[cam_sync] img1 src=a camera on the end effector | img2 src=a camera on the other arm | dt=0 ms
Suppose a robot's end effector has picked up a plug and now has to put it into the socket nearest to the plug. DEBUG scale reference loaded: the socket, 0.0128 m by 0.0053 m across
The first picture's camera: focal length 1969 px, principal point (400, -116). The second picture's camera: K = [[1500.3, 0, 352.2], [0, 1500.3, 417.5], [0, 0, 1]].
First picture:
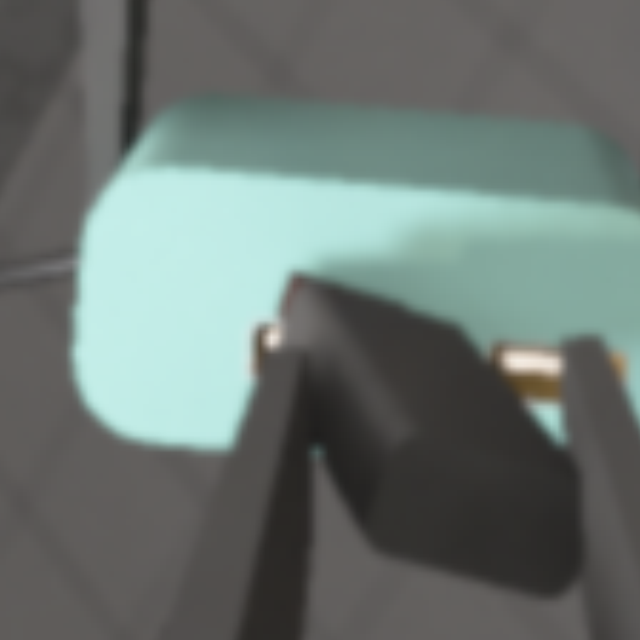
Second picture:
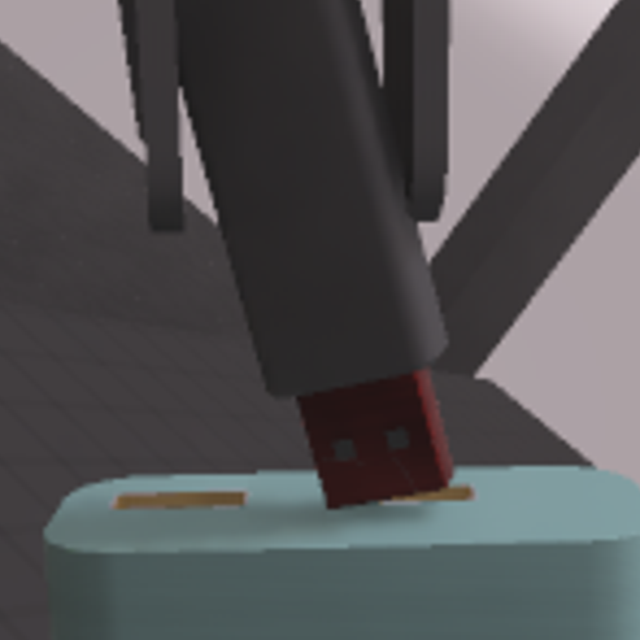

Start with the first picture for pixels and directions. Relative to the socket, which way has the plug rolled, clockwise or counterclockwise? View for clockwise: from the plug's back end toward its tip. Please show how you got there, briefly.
Across its tip, its midline runs from (333, 331) to (349, 285)
Matched to the socket, that would run from (339, 332) to (343, 284)
So it's rolled about 15° clockwise
Final answer: Clockwise

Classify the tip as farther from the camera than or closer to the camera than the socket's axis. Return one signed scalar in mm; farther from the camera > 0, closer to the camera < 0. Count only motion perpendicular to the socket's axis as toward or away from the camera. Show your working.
The first picture: tip at (341, 308), socket at (318, 355)
The second picture: tip at (391, 493), socket at (408, 494)
Let g be the gap along the axis, d the offset away from the first picture's camera, and s the offset to the right in the first picture
s ≈ 1.5 mm
In the first picture it looks -4.5 mm out along the axis: 0.3 g + 0.95 d - 0.01 s = -4.5
In the second picture it looks 0.1 mm out along the axis: 0.96 g + 0.27 d = 0.1
Solving: g = 1.6 mm, d = -5.2 mm
Final answer: -5.2

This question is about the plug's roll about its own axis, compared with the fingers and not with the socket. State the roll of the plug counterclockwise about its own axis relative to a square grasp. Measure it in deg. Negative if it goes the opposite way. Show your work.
Across its tip, its midline runs from (333, 331) to (349, 285)
Square in the fingers, that would run from (342, 332) to (340, 284)
So it's rolled about 23° clockwise
Final answer: -23

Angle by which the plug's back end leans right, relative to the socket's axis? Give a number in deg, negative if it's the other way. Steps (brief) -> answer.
Tip at (341, 308)
30 mm back along its center line: (417, 419)
If it were straight, that would be at (328, 417)
The difference has a component of 89.3 px right
At about 12.76 px/mm, that's 89.3 / 12.76 = 7.0 mm
Its back end leans asin(7.0 / 30) = 13° that way, so its tip points left
Final answer: +13

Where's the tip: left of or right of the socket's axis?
Right

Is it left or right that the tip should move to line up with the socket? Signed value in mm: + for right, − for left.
-1.5
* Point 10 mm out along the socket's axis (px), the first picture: (313, 390)
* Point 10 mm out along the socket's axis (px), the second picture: (406, 395)
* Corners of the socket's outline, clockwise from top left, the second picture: (343, 488), (470, 485), (475, 499), (343, 503)
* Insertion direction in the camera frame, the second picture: [0.02, 0.98, 0.22]
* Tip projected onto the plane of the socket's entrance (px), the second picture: (392, 509)
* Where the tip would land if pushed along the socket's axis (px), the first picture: (342, 303)
